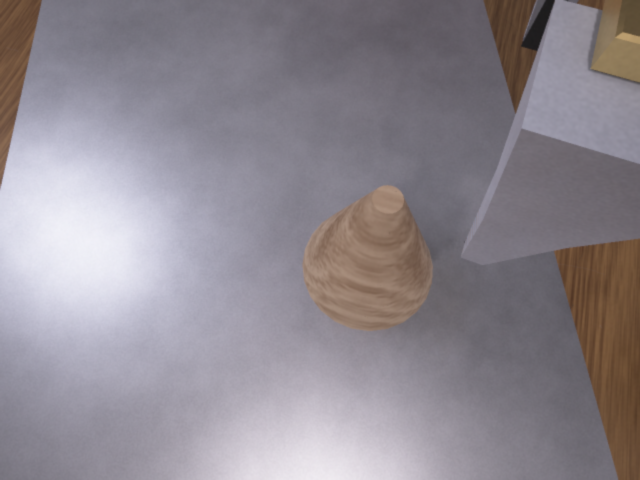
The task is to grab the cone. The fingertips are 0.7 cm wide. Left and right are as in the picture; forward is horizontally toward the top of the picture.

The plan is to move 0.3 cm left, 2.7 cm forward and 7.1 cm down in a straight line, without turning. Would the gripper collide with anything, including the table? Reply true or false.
true
